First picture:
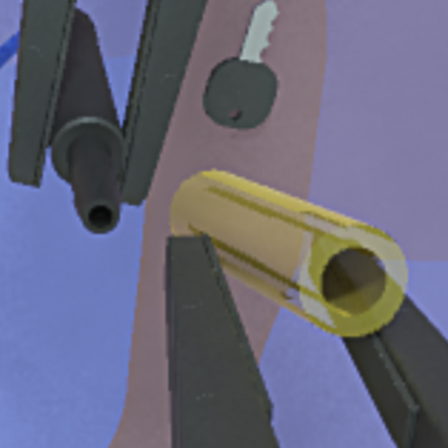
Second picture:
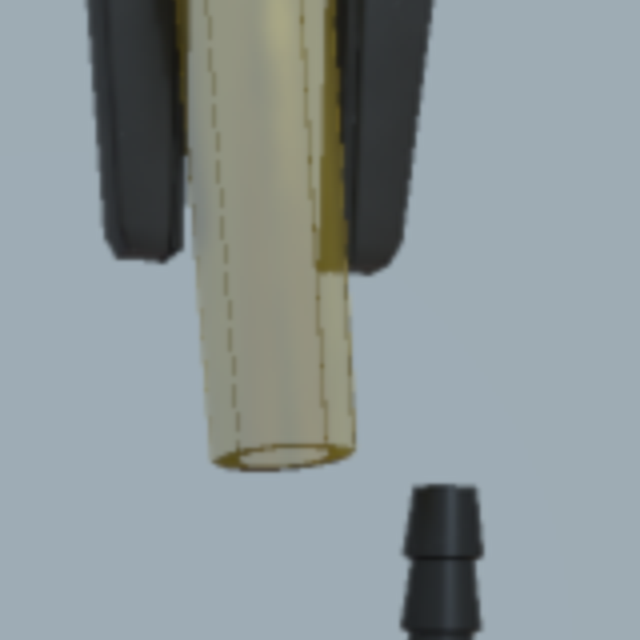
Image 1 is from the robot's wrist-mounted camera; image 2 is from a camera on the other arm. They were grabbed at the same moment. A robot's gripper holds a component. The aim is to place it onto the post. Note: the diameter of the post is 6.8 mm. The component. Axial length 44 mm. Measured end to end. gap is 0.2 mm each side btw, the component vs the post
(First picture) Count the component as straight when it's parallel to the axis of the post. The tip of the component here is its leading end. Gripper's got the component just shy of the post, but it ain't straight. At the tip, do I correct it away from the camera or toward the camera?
Toward

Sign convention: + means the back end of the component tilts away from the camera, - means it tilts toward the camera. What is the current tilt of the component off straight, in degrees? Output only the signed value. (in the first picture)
-10

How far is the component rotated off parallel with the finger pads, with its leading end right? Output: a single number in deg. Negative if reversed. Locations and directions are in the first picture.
-10

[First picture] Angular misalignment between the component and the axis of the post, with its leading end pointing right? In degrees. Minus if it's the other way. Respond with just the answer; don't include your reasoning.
-14

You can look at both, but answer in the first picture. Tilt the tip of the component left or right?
Right

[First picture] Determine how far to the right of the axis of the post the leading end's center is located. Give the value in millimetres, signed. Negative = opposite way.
14.4

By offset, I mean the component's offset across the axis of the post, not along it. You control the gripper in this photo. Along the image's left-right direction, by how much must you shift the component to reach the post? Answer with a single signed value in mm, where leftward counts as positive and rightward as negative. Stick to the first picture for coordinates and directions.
+14.4 mm
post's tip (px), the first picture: (100, 216)
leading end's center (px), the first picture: (210, 213)
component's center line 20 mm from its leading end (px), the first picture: (266, 240)
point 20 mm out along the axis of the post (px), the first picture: (112, 280)
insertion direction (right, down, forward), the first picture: [0.02, -0.37, 0.93]
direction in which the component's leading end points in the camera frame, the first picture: [-0.15, -0.14, 0.98]
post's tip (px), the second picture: (444, 487)
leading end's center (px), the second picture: (283, 456)
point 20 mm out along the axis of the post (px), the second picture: (452, 246)
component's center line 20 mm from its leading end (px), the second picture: (267, 205)
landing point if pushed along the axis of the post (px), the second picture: (282, 478)
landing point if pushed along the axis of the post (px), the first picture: (208, 208)
